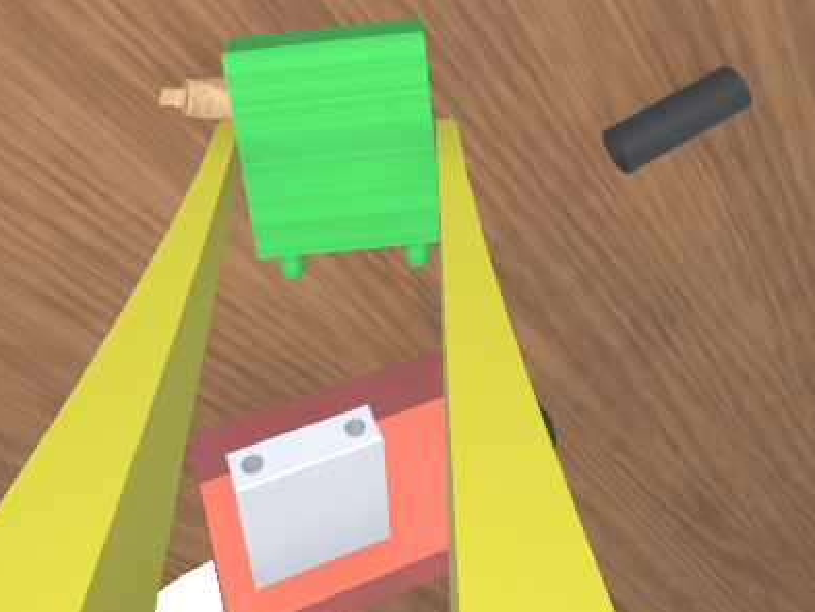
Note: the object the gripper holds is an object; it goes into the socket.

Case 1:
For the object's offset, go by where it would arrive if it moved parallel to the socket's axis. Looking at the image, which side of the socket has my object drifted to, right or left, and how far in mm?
Right, 14.3 mm
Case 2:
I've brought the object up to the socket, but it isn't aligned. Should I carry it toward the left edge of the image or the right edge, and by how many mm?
The left edge, 14.3 mm
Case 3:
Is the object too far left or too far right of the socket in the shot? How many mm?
Right, 14.3 mm
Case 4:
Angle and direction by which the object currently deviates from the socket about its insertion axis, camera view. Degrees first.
19° clockwise
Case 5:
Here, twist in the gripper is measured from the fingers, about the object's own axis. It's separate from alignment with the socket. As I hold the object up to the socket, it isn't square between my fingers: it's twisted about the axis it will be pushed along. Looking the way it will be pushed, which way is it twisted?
Counterclockwise
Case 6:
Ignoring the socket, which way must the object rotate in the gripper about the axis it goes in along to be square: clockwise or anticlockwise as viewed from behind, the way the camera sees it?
clockwise
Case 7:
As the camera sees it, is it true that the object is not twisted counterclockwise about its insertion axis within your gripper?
No
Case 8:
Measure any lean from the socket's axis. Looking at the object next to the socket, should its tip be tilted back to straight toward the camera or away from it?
Its tip should be tilted back away from the camera.
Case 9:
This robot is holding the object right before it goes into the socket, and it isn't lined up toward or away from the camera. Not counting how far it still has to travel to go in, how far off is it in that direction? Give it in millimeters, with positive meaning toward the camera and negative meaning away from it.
+2.3 mm
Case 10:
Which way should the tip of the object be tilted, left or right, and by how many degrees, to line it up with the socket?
Left, 2 degrees
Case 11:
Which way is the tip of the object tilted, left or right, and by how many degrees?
Right, 2 degrees
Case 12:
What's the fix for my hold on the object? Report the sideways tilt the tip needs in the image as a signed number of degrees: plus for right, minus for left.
-2°
